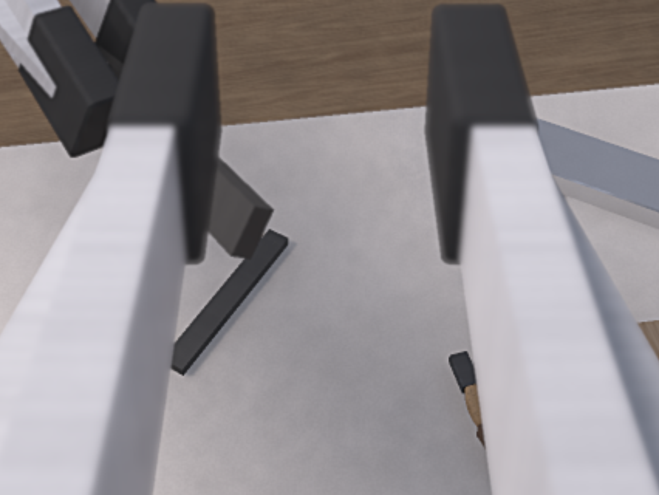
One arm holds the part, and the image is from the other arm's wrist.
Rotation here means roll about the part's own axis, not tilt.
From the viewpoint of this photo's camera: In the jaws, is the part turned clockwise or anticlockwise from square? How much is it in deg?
Clockwise, 28.5°

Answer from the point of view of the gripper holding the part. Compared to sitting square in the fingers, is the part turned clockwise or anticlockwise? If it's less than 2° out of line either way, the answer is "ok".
Anticlockwise

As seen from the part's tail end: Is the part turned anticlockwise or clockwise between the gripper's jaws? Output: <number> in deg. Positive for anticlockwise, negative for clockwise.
28.5
